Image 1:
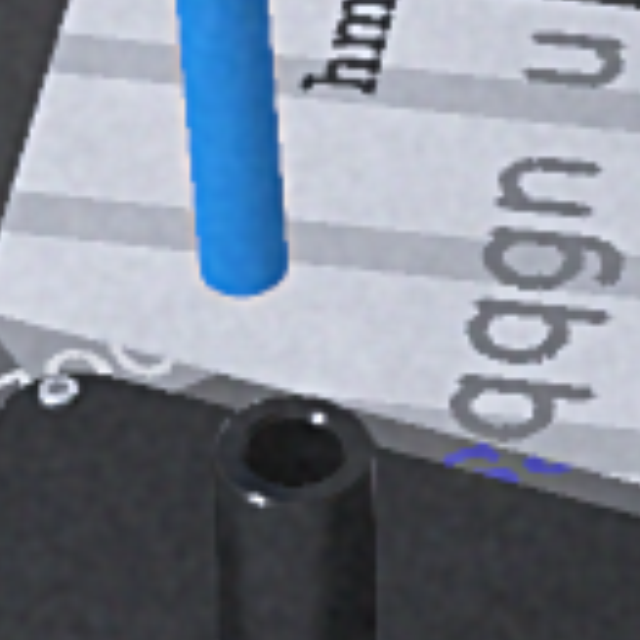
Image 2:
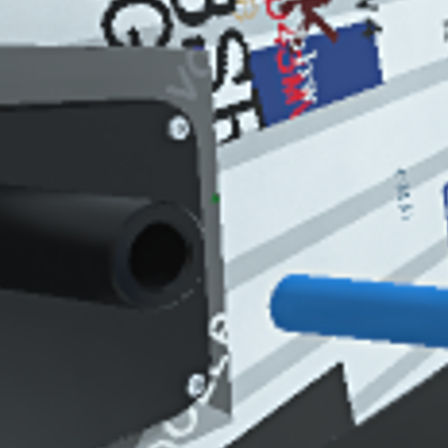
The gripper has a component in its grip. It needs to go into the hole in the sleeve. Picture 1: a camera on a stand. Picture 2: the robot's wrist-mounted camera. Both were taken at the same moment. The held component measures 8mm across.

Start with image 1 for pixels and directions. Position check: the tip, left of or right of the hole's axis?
left
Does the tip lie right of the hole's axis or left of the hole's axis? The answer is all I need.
left
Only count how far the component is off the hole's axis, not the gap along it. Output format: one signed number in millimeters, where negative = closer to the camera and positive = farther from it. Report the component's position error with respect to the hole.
8.9
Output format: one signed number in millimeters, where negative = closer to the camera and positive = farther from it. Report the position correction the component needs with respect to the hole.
-8.9
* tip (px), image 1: (244, 270)
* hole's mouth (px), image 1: (294, 448)
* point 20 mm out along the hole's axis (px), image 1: (291, 283)
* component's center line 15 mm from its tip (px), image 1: (234, 144)
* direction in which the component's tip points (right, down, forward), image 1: [0.02, 0.73, 0.69]
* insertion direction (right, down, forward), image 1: [-0.03, 0.73, 0.68]
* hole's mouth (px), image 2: (161, 256)
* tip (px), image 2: (288, 302)
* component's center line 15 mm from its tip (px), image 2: (382, 311)
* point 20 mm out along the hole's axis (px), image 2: (284, 272)
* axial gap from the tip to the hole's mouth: 13.5 mm
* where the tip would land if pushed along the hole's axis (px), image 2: (209, 291)
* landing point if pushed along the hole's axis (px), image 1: (247, 380)
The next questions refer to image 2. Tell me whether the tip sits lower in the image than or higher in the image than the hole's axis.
lower
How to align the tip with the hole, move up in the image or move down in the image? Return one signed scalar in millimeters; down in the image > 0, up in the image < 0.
-3.9
